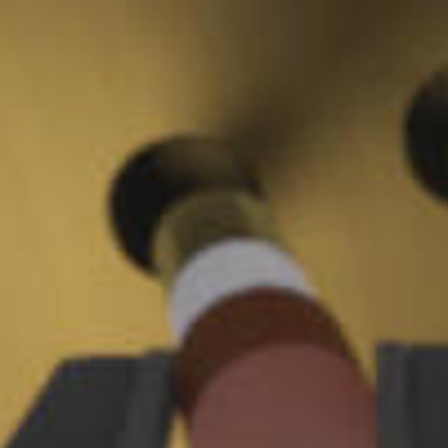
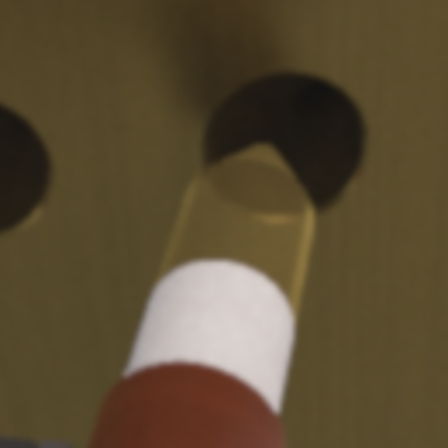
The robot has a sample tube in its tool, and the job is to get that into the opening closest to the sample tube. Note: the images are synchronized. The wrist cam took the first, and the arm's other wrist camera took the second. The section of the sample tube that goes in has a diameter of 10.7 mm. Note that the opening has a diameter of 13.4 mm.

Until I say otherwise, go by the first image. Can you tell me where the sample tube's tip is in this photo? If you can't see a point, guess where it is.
(206, 216)
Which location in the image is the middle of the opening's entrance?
(185, 211)
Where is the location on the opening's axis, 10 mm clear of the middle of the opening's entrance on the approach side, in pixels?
(176, 248)
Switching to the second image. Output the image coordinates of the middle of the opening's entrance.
(285, 150)
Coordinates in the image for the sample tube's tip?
(263, 158)
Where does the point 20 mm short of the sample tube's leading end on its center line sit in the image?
(228, 293)
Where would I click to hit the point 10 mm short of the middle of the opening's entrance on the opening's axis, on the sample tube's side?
(291, 214)
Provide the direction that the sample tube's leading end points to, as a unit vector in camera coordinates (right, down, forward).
[0.17, -0.70, 0.70]
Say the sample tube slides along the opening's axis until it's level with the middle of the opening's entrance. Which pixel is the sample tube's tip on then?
(262, 147)
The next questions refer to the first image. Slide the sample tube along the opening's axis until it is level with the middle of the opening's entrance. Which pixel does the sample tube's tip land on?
(208, 210)
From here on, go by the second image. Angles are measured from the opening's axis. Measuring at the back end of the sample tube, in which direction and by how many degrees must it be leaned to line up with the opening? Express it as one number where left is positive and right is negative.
-10°
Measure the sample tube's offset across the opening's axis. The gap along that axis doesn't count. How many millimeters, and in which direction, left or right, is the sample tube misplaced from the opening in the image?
1.9 mm, left
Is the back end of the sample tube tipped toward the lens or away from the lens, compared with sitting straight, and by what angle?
Toward the lens, 2°
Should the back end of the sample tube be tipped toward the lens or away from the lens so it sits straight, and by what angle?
Away from the lens, 2°
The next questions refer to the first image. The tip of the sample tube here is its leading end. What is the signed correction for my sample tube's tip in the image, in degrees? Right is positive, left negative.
9°
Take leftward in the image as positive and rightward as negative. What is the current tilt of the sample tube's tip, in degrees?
9°
